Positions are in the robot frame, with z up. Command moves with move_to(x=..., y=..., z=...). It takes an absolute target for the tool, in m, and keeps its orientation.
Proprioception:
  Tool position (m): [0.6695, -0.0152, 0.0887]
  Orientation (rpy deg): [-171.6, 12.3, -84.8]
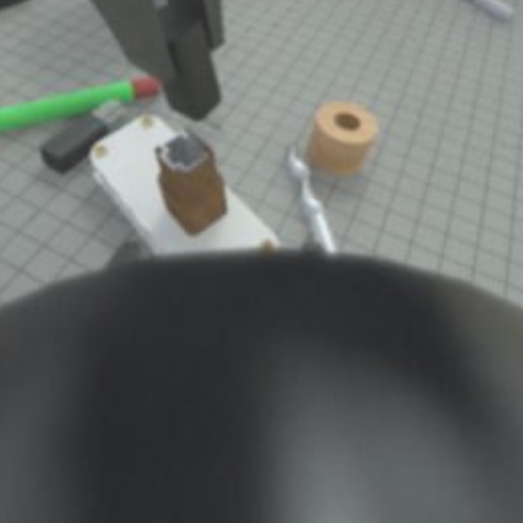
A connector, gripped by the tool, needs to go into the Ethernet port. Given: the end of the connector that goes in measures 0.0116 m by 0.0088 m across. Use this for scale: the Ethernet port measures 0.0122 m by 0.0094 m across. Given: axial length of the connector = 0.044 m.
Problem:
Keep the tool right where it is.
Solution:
move_to(x=0.6695, y=-0.0152, z=0.0887)
